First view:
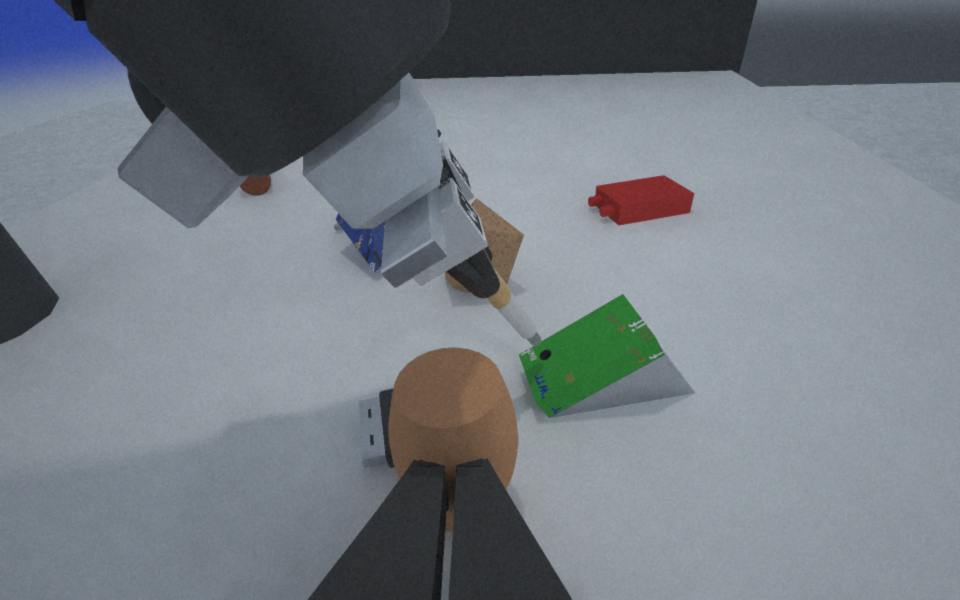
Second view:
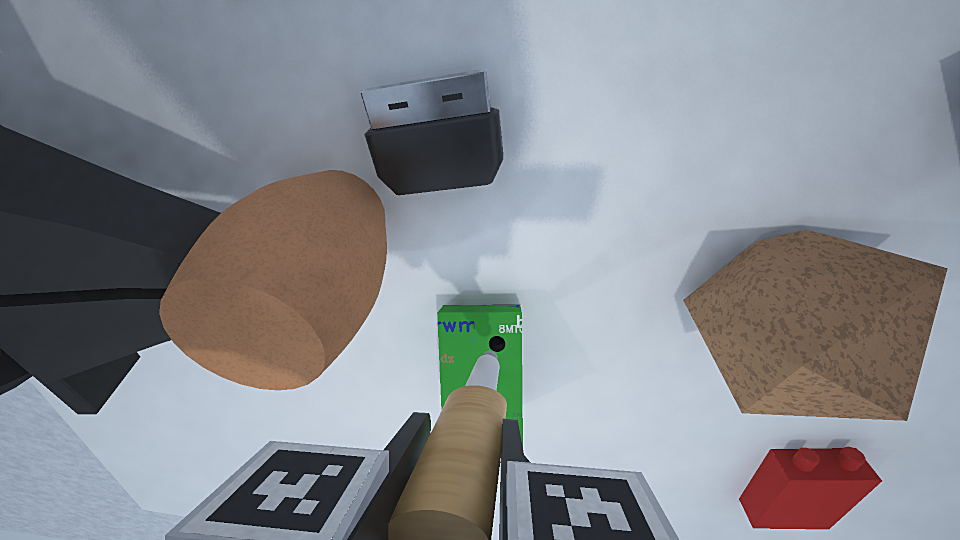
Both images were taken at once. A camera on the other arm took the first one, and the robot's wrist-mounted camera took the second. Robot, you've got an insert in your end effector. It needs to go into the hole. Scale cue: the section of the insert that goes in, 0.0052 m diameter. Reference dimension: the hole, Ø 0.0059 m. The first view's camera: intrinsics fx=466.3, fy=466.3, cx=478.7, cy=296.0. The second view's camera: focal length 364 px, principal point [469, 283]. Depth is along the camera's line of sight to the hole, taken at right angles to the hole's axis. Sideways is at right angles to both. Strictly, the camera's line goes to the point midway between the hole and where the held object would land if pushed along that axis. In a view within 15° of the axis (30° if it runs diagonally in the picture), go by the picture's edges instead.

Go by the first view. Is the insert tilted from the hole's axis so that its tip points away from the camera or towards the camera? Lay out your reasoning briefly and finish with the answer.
If it were straight, the insert would be seen about 47° from end-on
It's seen about 44° from end-on
Its back end leans 47 - 44 = 3° towards the camera, so its tip points away from the camera
Answer: away

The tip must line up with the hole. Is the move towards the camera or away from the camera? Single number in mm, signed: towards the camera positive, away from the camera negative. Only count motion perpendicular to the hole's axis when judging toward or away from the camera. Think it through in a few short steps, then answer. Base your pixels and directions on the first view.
The first view: tip at [537, 342], hole at [545, 354]
The second view: tip at [490, 356], hole at [497, 343]
Let g be the gap along the axis, d the offset away from the first view's camera, and s the offset to the right in the first view
s ≈ 0.5 mm
In the first view it looks 6.2 mm out along the axis: 0.71 g + 0.7 d = 6.2
In the second view it looks -1.9 mm across the axis (right is positive): 0.96 d + 0.26 s = -1.9
Solving: g = 10.8 mm, d = -2.1 mm
Answer: -2.1
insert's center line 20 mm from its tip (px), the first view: [515, 314]
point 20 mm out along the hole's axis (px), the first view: [523, 327]
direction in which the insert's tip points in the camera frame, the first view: [0.52, 0.61, 0.61]
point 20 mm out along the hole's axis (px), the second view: [495, 364]
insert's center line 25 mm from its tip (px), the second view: [480, 390]
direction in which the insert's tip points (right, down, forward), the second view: [0.15, -0.14, 0.98]
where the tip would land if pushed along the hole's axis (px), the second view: [491, 346]
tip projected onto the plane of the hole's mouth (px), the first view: [548, 356]
